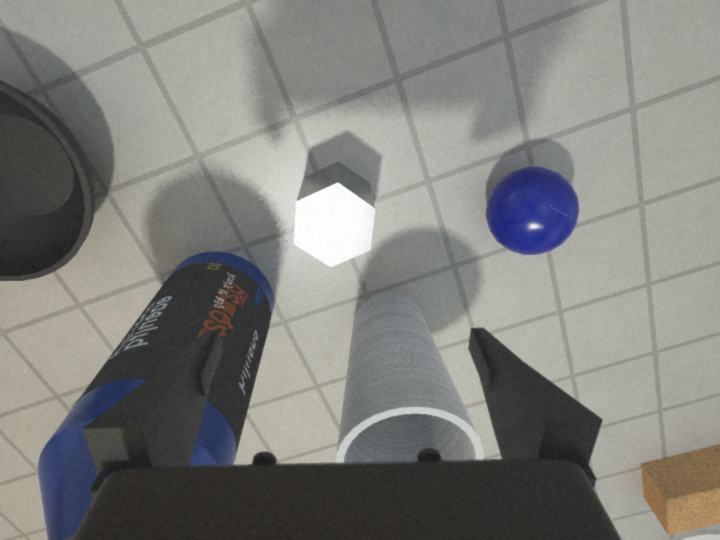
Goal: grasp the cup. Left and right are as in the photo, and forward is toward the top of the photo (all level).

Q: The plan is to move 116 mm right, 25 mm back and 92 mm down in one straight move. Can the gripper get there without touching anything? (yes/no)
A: yes

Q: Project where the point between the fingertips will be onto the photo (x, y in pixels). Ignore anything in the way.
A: (560, 275)
